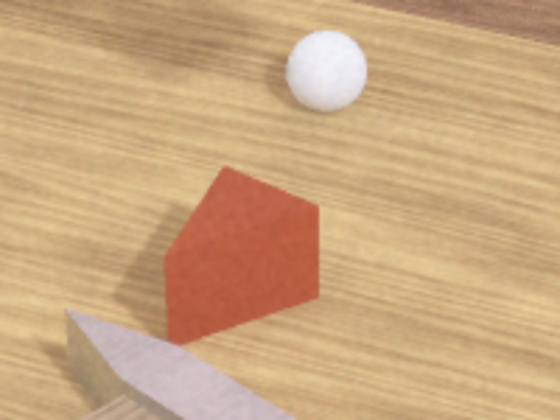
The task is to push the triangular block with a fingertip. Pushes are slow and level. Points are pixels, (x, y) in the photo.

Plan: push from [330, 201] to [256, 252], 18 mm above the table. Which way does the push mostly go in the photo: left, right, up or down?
left

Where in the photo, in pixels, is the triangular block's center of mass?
[237, 254]

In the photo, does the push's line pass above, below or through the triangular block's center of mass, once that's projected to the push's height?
Through it

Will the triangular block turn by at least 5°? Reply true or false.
false
